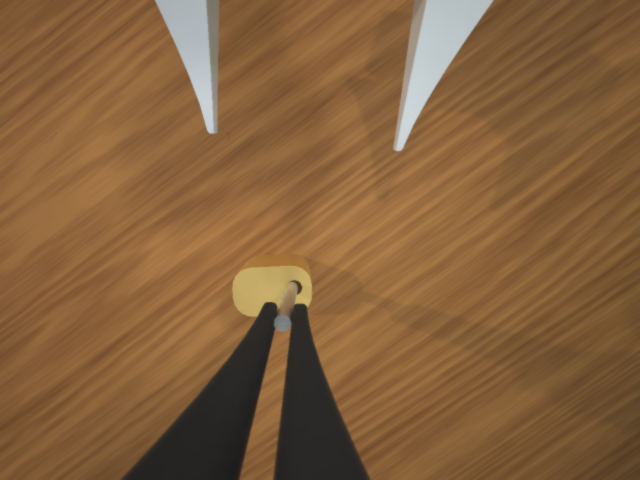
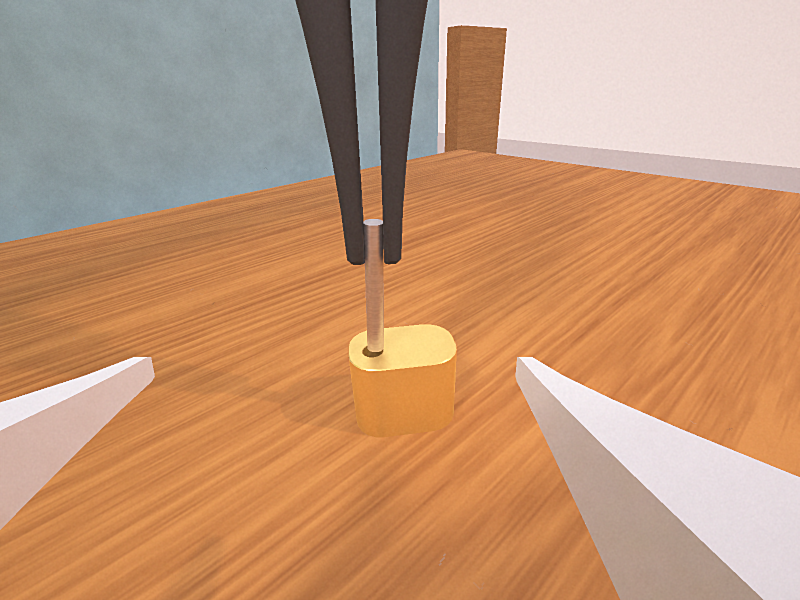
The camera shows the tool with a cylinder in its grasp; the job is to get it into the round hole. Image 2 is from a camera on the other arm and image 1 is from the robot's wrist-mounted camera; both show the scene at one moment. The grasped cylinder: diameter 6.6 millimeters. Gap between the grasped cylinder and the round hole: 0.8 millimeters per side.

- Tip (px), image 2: (375, 346)
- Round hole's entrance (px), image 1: (294, 287)
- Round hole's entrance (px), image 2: (372, 350)
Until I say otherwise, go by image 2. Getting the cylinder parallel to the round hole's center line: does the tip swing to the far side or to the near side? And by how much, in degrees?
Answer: 1° to the near side
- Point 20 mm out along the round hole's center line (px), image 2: (369, 307)
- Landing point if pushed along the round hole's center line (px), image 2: (376, 351)
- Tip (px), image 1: (291, 287)
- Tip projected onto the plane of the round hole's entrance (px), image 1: (291, 286)
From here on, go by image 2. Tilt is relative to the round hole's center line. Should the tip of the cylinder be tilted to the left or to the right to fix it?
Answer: The tip should be tilted to the right.
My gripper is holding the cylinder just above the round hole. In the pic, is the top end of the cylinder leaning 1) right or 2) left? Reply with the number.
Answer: 1
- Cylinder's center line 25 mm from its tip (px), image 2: (374, 292)
